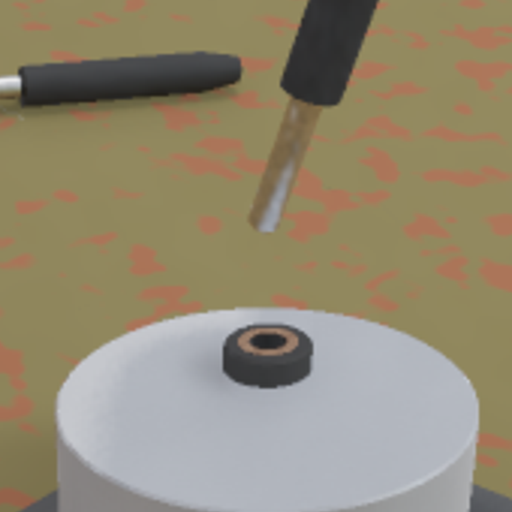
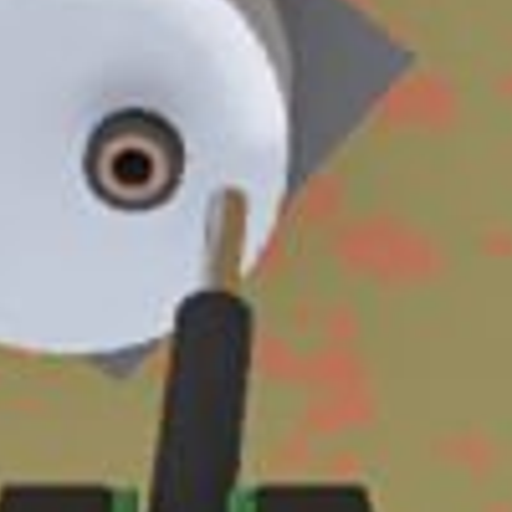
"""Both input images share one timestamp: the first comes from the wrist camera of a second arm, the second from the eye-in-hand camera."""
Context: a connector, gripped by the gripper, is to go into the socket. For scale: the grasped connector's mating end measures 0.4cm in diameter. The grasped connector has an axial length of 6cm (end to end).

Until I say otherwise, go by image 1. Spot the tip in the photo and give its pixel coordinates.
(261, 227)
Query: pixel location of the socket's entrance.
(268, 341)
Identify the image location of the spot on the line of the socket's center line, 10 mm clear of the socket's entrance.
(270, 266)
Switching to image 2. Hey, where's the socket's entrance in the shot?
(132, 167)
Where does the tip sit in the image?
(229, 198)
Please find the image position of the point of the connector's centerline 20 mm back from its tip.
(212, 332)
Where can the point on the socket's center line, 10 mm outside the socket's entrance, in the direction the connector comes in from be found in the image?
(124, 204)
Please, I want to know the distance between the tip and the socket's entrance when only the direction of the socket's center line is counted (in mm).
10.3
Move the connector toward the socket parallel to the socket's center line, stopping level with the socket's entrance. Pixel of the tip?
(233, 160)
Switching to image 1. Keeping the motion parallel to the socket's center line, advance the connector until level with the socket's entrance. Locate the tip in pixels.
(259, 302)
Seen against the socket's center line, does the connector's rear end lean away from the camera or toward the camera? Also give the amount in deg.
2 deg toward
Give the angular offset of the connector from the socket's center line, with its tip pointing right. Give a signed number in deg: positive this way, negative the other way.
-17
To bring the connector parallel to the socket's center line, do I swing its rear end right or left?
Left
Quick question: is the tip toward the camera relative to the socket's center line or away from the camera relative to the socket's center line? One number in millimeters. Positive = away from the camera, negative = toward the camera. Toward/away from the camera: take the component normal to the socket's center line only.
10.6
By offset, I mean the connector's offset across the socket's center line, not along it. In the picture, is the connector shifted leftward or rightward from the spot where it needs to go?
It's shifted leftward.
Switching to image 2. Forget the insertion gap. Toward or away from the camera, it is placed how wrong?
Too much toward the camera
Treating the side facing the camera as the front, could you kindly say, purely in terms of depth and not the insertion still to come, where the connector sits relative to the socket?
In front of it
